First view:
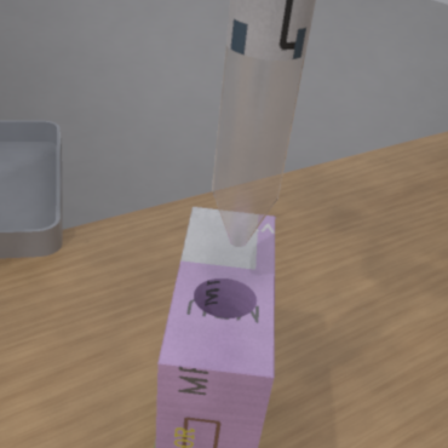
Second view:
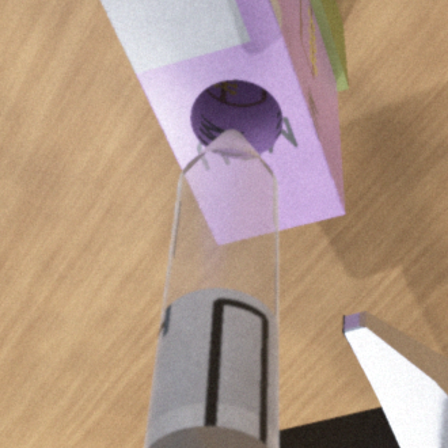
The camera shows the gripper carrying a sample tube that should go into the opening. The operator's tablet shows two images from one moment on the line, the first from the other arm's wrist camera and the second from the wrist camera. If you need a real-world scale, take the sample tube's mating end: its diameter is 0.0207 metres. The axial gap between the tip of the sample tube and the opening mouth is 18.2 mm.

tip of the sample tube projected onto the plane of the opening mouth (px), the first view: (232, 286)
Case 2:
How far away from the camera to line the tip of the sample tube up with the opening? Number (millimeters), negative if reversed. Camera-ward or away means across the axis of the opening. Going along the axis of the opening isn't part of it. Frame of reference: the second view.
6.8
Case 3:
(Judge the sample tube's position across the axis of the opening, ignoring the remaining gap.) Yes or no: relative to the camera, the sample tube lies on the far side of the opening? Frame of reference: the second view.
No
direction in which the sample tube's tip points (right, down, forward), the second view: [-0.04, -0.69, 0.72]
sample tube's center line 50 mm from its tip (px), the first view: (260, 86)
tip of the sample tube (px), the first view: (238, 242)
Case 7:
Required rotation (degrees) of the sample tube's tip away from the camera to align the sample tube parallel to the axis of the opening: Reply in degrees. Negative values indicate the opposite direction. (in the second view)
0
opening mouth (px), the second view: (236, 120)
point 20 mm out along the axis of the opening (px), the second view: (233, 170)
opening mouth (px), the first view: (225, 297)
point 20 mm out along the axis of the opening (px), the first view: (231, 248)
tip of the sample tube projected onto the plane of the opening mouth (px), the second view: (235, 95)
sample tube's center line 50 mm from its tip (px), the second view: (221, 294)
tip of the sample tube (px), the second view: (231, 139)
